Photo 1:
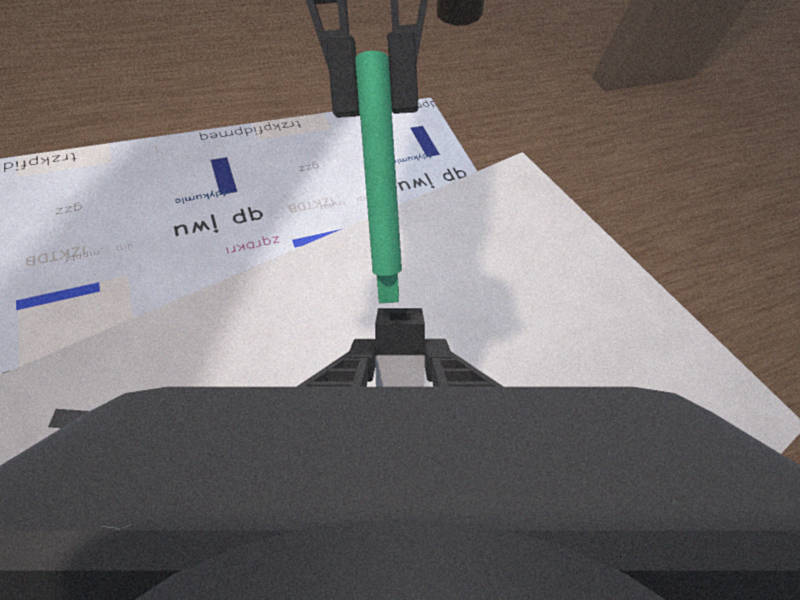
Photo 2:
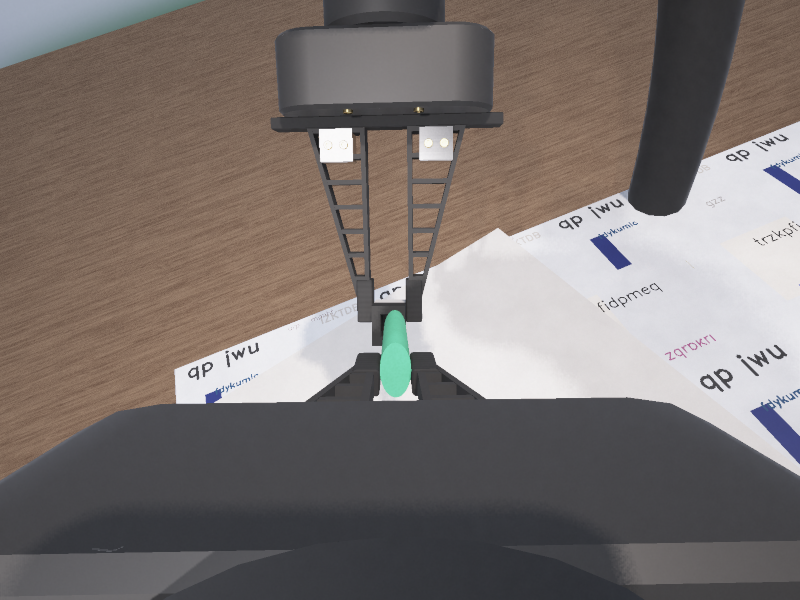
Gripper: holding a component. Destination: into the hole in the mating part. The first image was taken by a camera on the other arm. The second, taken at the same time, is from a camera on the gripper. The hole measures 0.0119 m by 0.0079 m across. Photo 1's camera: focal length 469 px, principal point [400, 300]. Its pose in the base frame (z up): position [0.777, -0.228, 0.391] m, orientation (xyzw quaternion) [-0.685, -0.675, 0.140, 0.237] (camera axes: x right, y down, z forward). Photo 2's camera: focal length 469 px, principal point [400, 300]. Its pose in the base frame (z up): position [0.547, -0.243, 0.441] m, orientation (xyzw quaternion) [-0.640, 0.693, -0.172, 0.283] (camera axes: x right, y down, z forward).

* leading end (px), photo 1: [389, 299]
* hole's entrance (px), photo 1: [399, 315]
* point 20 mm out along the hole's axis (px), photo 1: [399, 263]
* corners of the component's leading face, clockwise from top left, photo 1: [380, 296], [398, 295], [398, 302], [379, 303]
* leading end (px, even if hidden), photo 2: [395, 325]
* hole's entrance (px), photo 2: [388, 325]
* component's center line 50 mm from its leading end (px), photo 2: [395, 348]
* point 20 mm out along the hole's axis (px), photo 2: [385, 333]
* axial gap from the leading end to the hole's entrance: 6.6 mm
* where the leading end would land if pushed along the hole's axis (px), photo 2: [395, 323]
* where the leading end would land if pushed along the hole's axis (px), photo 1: [389, 316]

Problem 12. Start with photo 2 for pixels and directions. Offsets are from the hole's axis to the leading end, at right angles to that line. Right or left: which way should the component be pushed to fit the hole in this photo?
It should be pushed to the left.

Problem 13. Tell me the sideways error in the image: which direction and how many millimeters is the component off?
Right, 4.0 mm

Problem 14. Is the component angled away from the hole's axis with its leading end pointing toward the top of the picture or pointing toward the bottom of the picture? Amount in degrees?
0°

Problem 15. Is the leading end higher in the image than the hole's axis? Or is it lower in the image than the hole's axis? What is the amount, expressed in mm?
higher, 1.6 mm

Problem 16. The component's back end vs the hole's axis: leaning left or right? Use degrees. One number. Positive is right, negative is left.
4

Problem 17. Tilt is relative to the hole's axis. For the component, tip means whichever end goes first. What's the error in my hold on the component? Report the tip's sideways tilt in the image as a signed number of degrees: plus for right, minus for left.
-4°

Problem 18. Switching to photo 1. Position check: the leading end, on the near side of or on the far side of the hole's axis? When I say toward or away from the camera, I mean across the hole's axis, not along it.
near side

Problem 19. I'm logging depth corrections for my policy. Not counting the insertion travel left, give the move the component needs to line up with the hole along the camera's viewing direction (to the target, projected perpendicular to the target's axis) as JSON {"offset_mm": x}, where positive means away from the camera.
{"offset_mm": 1.5}
